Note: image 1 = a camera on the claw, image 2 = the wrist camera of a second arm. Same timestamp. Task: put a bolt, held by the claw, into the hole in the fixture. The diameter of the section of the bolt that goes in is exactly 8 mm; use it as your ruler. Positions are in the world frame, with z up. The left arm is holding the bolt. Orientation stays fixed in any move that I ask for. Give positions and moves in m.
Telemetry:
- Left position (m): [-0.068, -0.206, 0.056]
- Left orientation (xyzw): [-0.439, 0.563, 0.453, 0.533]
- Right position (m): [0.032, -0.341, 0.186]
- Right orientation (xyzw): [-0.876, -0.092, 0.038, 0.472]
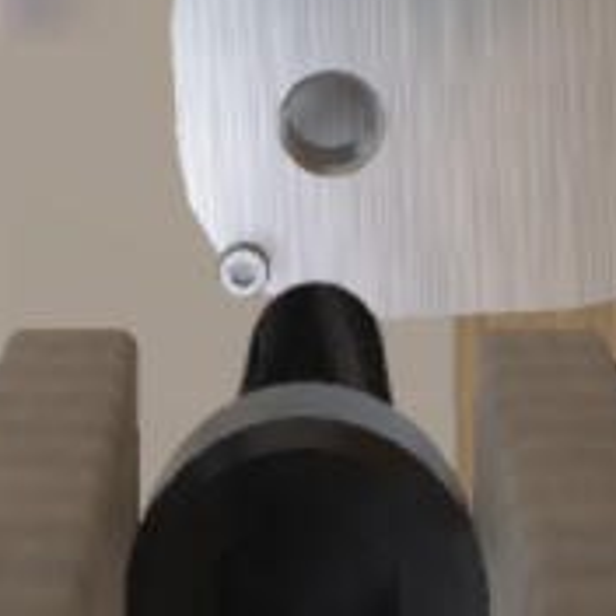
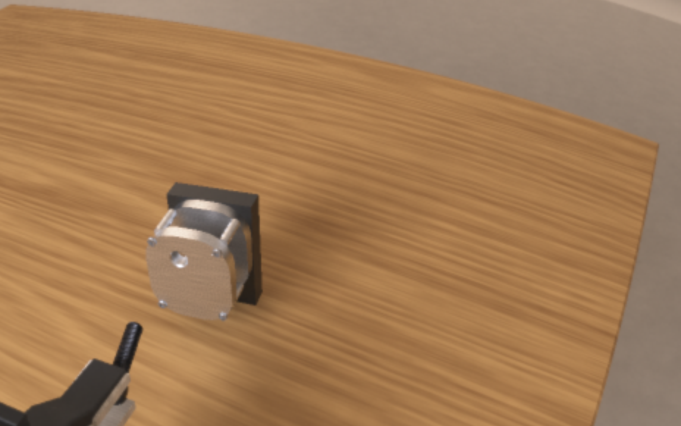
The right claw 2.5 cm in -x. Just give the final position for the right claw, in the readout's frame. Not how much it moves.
[0.007, -0.341, 0.186]
